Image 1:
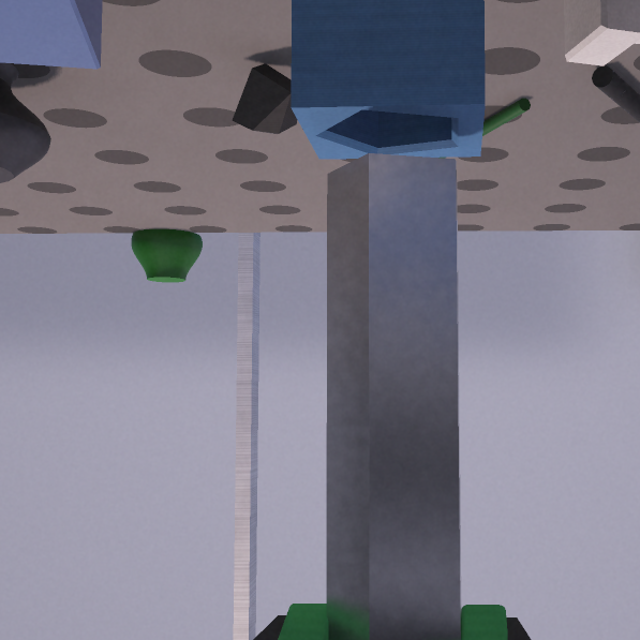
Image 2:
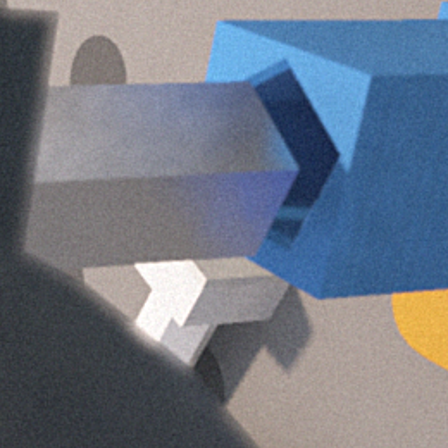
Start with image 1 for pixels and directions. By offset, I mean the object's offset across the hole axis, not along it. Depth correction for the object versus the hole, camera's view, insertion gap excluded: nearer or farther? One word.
farther
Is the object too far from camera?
No
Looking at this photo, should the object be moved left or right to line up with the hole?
It should be moved left.
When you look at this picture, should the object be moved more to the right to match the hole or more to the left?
left
